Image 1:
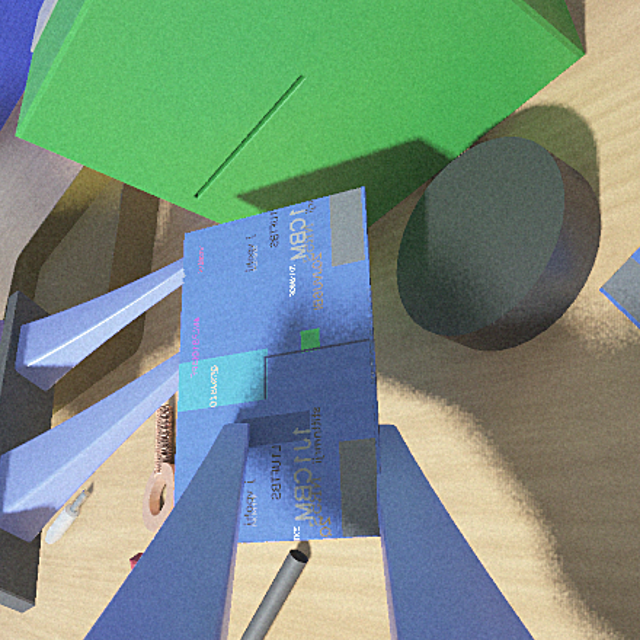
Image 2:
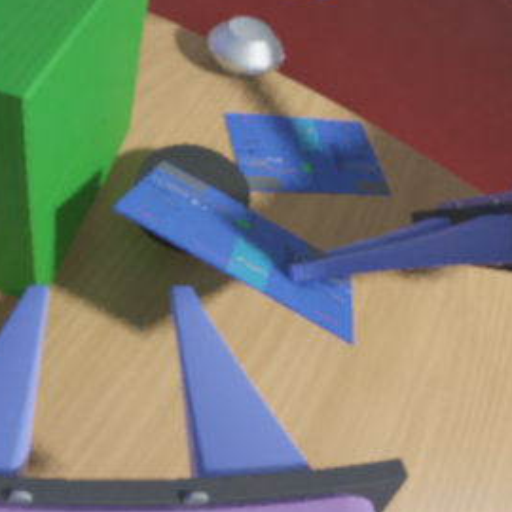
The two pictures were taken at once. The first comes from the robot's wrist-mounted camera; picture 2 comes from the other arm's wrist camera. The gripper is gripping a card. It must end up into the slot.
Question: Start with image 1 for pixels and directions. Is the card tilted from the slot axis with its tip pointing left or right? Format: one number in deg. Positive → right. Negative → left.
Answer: 1

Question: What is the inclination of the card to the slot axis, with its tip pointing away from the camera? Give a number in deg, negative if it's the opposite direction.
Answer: -10

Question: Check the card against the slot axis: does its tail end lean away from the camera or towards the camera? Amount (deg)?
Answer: 10° away

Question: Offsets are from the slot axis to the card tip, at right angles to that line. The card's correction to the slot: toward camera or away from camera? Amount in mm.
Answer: Toward camera, 2 mm.

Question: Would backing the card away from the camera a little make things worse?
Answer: Yes

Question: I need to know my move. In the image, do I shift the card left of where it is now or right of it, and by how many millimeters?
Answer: Left of it, 7 mm

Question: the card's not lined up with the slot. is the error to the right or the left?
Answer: to the right

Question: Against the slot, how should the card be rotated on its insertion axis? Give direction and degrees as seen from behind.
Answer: Anticlockwise 28°

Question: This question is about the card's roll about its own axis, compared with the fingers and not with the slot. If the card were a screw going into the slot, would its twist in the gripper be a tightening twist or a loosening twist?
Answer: It would be a loosening twist of 24 degrees.

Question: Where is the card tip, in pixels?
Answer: (269, 211)

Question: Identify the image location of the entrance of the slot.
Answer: (244, 143)

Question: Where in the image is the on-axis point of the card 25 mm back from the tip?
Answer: (270, 296)

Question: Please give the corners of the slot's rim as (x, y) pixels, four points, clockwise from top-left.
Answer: (298, 78), (302, 80), (199, 196), (195, 195)

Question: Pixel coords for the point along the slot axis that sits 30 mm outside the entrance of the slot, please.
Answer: (245, 225)

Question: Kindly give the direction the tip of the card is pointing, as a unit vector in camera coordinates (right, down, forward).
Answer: [-0.02, -0.94, 0.33]

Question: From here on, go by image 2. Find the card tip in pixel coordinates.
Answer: (141, 181)

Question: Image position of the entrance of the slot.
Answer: (77, 151)

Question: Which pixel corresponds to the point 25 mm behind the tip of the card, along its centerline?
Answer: (203, 216)

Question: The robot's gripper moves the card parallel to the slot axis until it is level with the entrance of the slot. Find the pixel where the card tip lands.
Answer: (79, 161)

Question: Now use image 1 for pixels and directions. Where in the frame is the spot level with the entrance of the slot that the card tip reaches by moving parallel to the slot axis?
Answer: (267, 149)

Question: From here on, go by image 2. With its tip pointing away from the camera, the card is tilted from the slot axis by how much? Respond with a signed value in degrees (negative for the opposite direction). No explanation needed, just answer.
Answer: 2

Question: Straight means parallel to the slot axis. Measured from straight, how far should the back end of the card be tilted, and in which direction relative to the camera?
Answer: 2°, away from the camera
